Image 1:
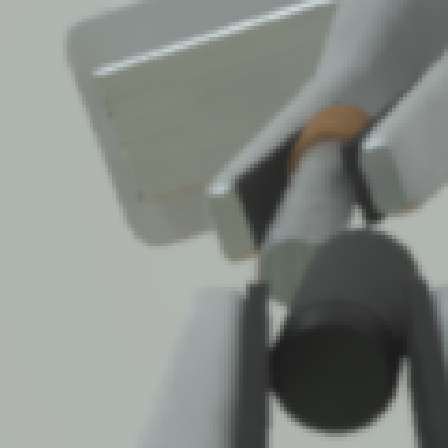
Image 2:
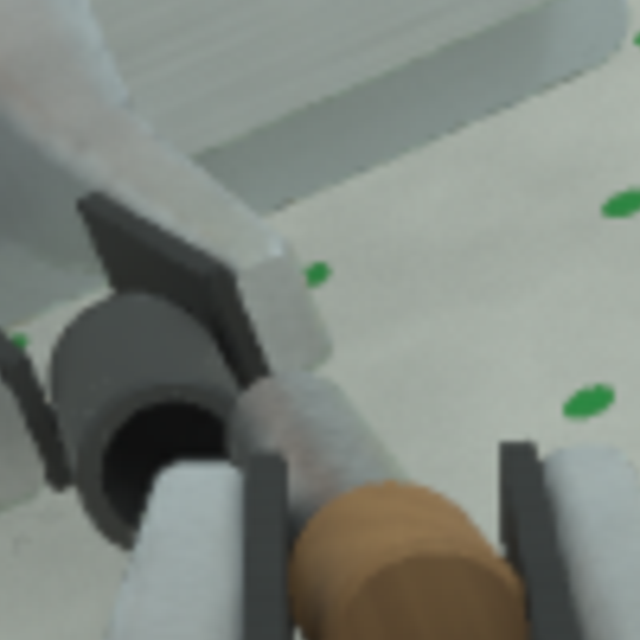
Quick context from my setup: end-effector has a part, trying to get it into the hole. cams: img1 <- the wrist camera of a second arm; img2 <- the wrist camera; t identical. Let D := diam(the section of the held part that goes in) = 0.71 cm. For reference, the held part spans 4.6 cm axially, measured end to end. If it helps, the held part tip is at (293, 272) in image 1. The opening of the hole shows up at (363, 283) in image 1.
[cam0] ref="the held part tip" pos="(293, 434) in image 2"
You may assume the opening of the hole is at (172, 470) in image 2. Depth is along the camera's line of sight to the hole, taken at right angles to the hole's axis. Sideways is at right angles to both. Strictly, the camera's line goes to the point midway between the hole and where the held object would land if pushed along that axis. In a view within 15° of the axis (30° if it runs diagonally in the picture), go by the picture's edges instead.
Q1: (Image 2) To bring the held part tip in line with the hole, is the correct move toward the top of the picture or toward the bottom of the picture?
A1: down
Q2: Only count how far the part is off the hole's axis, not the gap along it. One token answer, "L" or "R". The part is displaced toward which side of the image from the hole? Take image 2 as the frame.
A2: R
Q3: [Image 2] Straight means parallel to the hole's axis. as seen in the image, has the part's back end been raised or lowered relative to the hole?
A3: it's been raised.
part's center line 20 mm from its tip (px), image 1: (317, 209)
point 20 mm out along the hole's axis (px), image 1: (384, 225)
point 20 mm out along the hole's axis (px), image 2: (211, 565)
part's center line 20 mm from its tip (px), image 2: (344, 513)
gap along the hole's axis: 3.0 mm
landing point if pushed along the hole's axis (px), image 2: (286, 422)
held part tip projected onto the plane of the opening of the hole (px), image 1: (289, 281)
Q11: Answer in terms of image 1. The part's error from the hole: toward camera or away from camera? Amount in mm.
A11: Away from camera, 2.4 mm.
